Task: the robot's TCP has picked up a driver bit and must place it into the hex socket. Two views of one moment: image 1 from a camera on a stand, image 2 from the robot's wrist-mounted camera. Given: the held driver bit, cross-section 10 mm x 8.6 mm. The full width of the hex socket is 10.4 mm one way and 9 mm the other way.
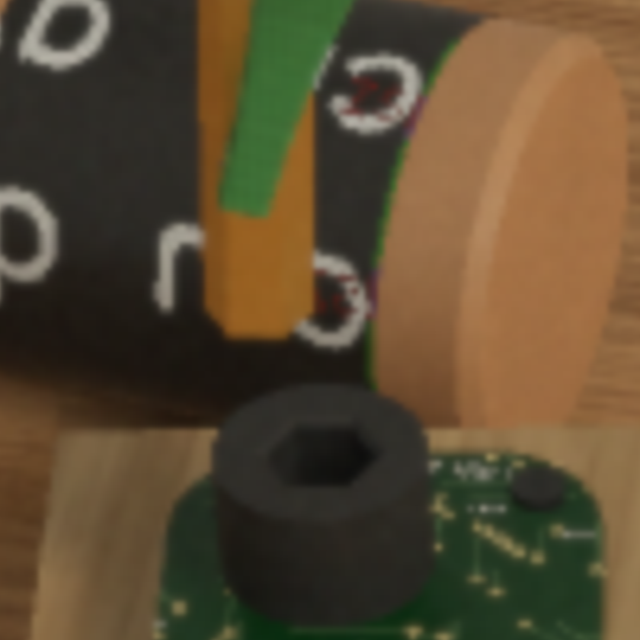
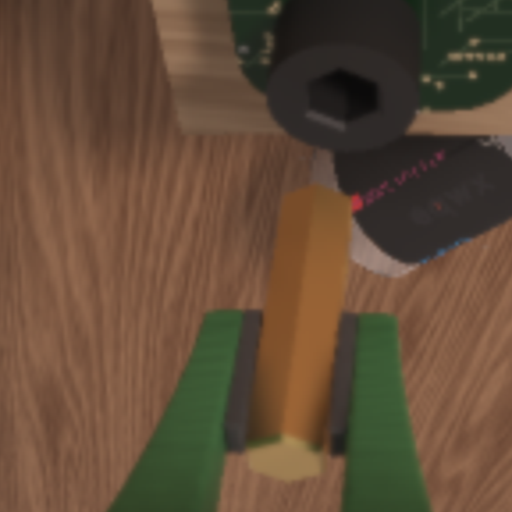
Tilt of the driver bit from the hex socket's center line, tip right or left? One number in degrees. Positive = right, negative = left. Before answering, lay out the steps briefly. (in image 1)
Tip at (259, 313)
10 mm back along its center line: (258, 223)
If it were straight, that would be at (251, 224)
The difference has a component of 6.4 px right
At about 11.24 px/mm, that's 6.4 / 11.24 = 0.6 mm
Its back end leans asin(0.6 / 10) = 3° that way, so its tip points left
Answer: -3

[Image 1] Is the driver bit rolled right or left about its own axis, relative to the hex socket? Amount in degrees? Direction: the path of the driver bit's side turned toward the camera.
1 degree left

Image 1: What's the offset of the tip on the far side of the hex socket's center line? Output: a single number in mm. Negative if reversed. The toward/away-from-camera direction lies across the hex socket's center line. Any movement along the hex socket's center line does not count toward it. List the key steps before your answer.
Image 1: tip at (259, 313), hex socket at (320, 451)
Image 2: tip at (318, 206), hex socket at (342, 100)
Let g be the gap along the axis, d the offset away from image 1's camera, and s the offset to the right in image 1
s ≈ -4.5 mm
In image 1 it looks 12.9 mm out along the axis: 0.78 g + 0.63 d = 12.9
In image 2 it looks -1.9 mm across the axis (right is positive): -0.98 d - 0.21 s = -1.9
Solving: g = 14.2 mm, d = 2.9 mm
Answer: 2.9
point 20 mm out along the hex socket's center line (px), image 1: (307, 278)
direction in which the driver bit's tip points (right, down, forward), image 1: [-0.10, 0.75, 0.65]
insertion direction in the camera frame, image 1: [-0.04, 0.73, 0.68]
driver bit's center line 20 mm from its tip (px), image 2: (301, 332)
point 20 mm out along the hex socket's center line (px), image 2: (332, 218)
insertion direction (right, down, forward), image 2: [0.03, -0.84, 0.55]
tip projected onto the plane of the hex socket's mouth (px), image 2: (326, 125)
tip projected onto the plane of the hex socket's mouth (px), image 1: (269, 435)

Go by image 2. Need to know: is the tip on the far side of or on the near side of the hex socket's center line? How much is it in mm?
5.0 mm to the far side

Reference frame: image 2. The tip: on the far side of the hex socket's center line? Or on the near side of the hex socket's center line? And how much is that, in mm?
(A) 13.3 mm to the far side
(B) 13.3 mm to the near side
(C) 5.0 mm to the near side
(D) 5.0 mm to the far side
D

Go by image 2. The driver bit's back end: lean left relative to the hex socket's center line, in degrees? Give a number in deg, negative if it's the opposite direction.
2

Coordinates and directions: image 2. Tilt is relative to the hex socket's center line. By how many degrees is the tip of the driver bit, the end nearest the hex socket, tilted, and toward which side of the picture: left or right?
2° to the right

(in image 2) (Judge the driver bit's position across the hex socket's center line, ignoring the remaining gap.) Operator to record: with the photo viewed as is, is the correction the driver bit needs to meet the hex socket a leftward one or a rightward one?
Rightward

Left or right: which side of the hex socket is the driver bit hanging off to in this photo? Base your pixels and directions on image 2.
left
